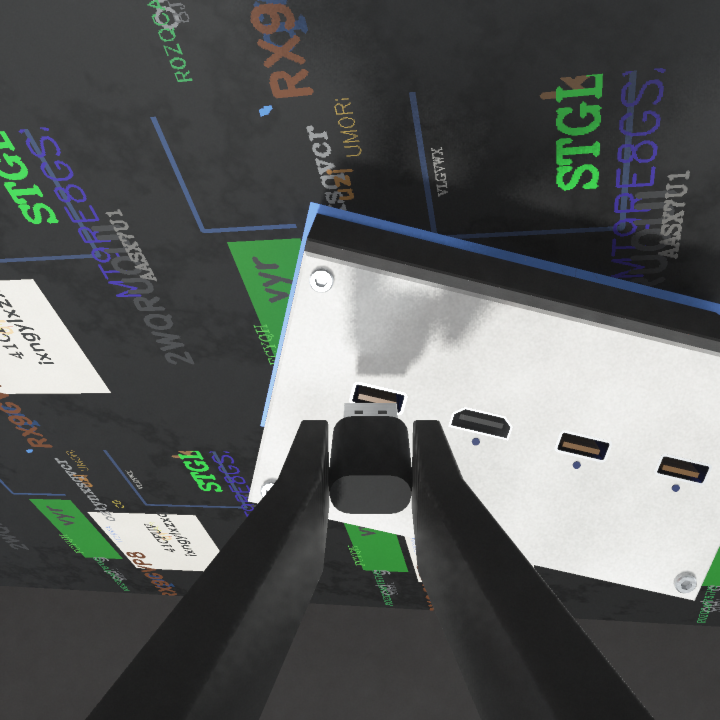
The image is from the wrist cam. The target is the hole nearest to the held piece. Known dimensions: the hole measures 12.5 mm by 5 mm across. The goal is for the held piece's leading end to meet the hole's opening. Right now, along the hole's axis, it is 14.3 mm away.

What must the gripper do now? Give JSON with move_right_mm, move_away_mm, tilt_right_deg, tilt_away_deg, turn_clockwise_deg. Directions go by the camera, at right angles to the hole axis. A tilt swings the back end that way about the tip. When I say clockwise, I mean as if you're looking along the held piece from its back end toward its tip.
{"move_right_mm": 1.9, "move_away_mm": 2.6, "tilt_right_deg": 0, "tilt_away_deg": 0, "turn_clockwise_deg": 14}

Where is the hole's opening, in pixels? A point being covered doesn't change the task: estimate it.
(378, 398)

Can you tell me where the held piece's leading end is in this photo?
(370, 411)

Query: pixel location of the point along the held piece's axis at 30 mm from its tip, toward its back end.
(370, 472)

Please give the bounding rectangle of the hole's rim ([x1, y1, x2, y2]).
[351, 383, 405, 413]

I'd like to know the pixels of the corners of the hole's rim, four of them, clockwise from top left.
(356, 383), (405, 395), (400, 413), (351, 401)

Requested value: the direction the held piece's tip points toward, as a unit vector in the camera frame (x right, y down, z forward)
[0.01, -0.33, 0.94]

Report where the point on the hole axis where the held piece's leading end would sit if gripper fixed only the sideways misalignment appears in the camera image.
(378, 421)

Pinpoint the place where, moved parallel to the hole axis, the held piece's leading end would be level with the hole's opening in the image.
(370, 388)

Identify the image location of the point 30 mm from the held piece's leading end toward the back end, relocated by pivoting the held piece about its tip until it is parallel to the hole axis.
(370, 472)

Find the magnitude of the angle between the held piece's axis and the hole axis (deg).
0°
